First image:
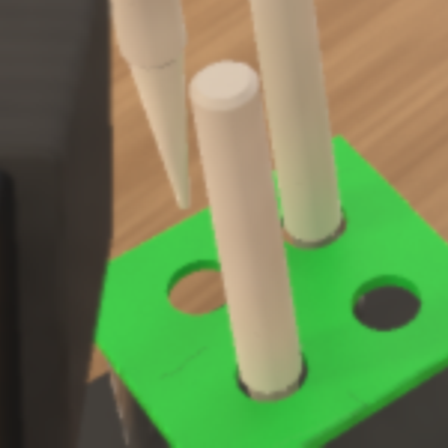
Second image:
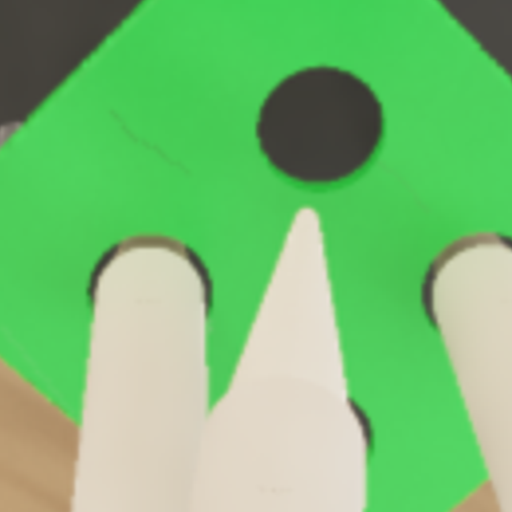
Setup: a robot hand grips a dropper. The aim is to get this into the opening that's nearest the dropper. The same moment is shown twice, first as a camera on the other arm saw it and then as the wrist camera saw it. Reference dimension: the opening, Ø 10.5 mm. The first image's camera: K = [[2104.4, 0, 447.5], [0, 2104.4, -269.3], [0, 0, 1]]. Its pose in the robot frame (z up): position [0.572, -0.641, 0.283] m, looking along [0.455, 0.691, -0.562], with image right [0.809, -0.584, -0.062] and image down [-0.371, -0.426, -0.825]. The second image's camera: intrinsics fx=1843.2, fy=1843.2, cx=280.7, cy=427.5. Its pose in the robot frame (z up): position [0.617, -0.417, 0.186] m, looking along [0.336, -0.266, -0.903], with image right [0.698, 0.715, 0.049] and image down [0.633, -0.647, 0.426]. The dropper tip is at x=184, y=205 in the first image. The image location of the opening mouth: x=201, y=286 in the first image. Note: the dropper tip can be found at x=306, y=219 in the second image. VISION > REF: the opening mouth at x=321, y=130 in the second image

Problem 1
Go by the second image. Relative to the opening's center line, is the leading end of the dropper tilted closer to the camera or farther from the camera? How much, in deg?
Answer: closer, 1°
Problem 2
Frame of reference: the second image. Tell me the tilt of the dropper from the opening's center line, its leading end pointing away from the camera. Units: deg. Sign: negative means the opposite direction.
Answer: -1
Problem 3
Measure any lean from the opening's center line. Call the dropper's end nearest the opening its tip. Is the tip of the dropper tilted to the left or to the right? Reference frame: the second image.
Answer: The tip is tilted to the right.
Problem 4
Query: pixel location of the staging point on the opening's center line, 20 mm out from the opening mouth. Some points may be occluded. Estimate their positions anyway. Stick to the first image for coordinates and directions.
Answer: x=183, y=192
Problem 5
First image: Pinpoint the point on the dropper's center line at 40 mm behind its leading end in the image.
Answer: x=148, y=15
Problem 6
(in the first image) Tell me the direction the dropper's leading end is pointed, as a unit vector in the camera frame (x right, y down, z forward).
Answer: [0.04, 0.76, 0.65]
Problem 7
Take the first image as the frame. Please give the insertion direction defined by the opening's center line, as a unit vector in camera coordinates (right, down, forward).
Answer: [0.06, 0.82, 0.56]
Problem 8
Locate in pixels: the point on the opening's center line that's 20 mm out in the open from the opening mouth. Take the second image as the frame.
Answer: x=340, y=208
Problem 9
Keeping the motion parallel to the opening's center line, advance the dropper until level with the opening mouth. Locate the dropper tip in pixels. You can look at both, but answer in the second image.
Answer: x=291, y=139
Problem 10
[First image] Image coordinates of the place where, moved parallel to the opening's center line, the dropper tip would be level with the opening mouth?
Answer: x=202, y=299
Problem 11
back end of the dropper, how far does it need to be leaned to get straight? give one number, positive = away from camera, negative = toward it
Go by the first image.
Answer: +6°
